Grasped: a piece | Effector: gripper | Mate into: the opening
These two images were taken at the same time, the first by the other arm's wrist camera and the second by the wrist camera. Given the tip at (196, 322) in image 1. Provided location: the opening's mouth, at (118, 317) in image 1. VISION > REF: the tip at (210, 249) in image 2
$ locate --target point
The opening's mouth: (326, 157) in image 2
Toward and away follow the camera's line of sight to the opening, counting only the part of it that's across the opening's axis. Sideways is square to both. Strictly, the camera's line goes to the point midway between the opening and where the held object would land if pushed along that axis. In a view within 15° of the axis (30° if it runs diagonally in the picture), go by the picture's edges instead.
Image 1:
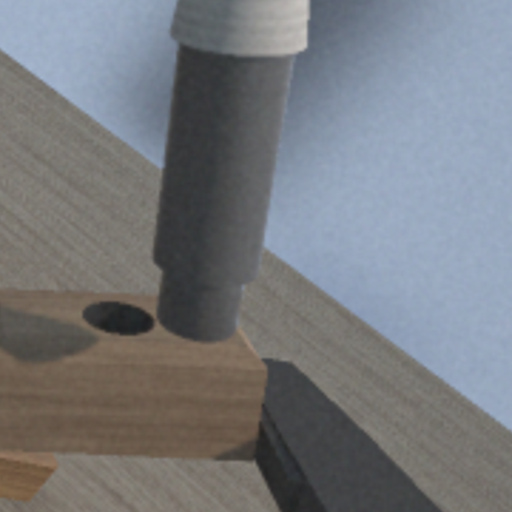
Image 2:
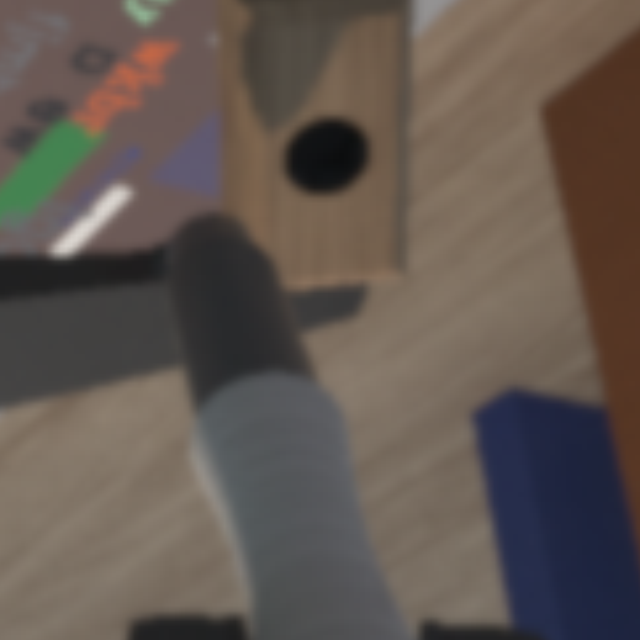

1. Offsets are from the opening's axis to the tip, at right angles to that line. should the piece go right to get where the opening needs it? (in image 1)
no
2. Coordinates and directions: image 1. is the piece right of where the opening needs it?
yes
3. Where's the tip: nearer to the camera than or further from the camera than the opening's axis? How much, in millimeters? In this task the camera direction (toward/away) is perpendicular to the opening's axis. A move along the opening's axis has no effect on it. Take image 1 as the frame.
nearer, 12 mm
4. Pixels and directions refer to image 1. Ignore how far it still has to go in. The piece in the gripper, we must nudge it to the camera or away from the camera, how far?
Away from the camera, 12 mm.
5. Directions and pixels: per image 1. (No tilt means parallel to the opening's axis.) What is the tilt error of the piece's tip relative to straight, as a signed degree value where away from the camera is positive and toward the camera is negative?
+2.0°
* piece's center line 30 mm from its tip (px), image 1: (229, 88)
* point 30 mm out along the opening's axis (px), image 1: (141, 108)
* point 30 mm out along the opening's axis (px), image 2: (400, 297)
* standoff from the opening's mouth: 7 mm
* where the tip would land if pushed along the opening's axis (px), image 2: (198, 218)
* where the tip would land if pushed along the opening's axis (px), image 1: (189, 373)
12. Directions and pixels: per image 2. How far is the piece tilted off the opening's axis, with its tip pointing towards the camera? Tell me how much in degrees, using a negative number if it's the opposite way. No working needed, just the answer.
-1.0
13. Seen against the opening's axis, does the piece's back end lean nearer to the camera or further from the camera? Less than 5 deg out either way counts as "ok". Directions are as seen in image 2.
ok
